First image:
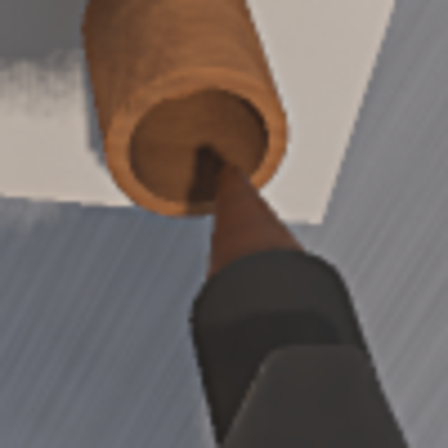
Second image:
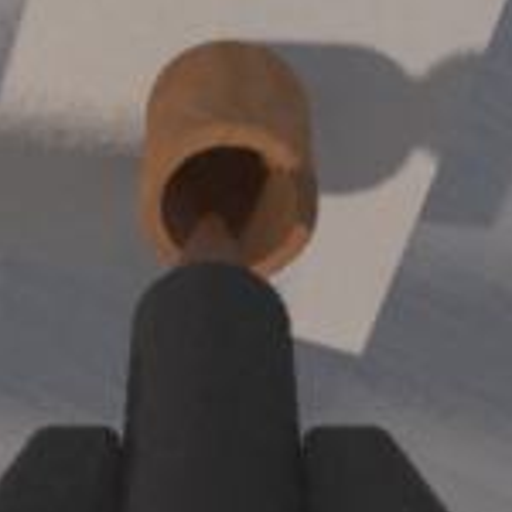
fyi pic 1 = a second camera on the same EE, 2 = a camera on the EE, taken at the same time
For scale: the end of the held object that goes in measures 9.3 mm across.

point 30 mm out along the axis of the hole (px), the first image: [267, 405]
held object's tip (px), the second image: [211, 224]
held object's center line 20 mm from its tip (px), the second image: [211, 358]
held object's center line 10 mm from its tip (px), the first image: [253, 254]
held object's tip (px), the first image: [230, 173]
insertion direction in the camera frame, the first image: [-0.21, -0.52, 0.83]
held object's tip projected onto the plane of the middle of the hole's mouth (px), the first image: [217, 129]
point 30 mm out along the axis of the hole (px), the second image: [233, 410]
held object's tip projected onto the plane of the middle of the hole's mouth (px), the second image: [211, 189]
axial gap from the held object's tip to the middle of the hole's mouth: 6.1 mm
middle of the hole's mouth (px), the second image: [229, 207]
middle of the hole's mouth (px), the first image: [198, 146]

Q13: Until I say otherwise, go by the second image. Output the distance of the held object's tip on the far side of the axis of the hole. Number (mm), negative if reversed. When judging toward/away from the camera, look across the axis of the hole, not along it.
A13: -1.7

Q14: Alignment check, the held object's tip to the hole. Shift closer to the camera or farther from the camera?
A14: farther
